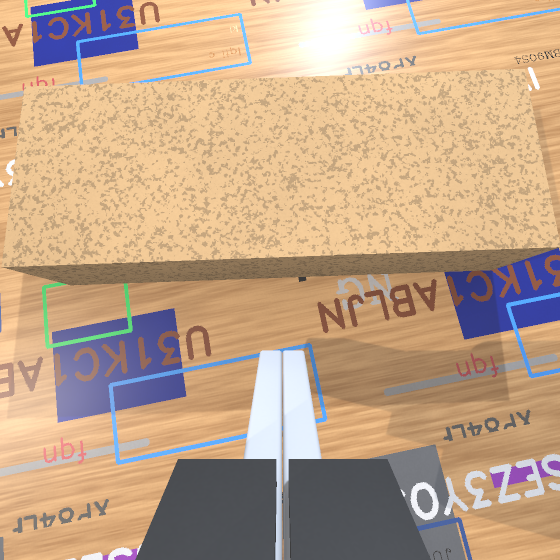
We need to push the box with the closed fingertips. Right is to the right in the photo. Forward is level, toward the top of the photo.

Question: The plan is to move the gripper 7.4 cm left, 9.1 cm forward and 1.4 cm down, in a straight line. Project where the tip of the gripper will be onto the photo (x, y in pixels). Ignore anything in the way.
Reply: (126, 174)

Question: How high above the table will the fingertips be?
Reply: 0.5 cm

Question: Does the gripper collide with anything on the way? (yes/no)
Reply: yes

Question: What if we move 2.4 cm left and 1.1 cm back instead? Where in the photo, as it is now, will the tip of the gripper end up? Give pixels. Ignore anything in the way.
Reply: (217, 407)

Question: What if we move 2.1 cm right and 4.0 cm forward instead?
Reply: (334, 273)

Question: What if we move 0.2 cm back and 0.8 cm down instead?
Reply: (282, 379)

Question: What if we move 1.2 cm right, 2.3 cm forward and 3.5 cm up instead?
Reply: (325, 307)

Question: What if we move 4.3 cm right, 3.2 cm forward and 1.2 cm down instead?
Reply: (381, 297)
